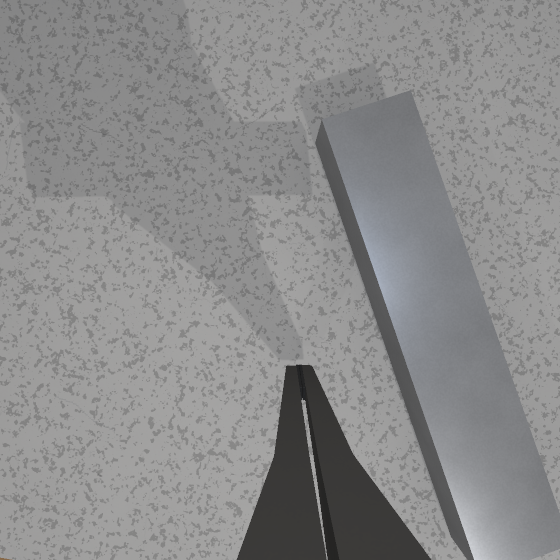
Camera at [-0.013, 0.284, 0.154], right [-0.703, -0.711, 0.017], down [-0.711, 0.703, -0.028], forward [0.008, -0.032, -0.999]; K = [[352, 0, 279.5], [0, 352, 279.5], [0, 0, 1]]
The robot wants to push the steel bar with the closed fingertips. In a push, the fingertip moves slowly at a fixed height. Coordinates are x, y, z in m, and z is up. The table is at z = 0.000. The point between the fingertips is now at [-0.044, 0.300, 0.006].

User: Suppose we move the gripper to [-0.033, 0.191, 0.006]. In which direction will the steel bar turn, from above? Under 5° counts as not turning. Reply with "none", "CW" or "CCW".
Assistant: CW

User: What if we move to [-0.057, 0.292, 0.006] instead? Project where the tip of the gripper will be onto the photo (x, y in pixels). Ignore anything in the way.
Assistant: [334, 378]

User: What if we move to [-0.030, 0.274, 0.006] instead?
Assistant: [318, 303]

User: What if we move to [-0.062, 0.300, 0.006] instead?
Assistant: [328, 400]
